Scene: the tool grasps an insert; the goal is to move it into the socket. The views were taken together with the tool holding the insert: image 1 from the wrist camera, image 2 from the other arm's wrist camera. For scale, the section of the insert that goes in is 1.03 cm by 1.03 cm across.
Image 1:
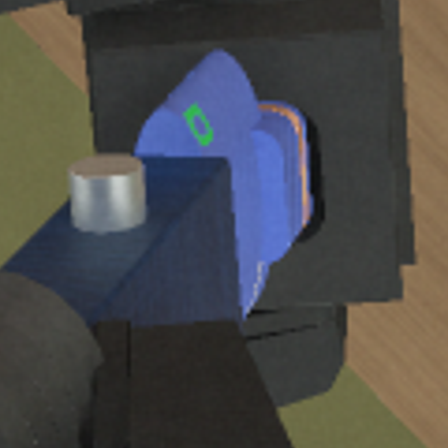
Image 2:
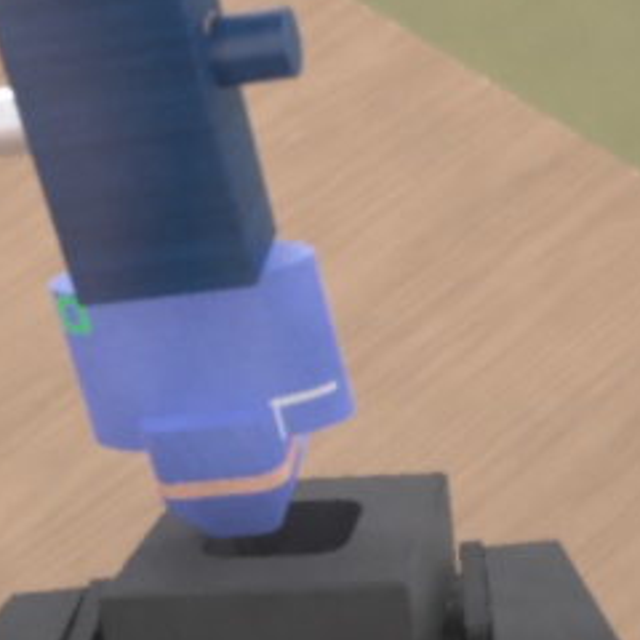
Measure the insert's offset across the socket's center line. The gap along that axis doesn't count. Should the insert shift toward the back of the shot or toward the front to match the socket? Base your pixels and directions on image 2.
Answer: Toward the front

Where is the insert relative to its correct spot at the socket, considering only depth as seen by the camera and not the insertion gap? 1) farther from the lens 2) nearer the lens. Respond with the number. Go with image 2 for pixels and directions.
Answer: 1

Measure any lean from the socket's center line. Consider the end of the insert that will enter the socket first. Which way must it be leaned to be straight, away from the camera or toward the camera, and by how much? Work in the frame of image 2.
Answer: Toward the camera, 13°

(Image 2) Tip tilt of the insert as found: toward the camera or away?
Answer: As found, the tip is tilted 13° away from the camera.

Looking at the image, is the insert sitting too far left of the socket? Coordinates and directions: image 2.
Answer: Yes

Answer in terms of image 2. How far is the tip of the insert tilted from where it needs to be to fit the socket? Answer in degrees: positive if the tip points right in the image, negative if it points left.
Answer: +7°

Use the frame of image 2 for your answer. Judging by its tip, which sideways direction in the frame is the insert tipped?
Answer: Right
